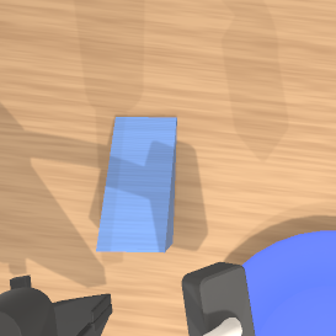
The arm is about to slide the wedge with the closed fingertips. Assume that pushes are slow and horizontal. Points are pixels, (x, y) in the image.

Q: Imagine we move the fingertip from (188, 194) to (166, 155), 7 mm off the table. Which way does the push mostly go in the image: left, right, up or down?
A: up

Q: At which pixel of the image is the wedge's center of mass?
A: (140, 198)

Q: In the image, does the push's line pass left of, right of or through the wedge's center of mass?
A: Right of it

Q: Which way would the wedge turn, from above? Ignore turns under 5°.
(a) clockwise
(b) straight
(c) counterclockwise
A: c
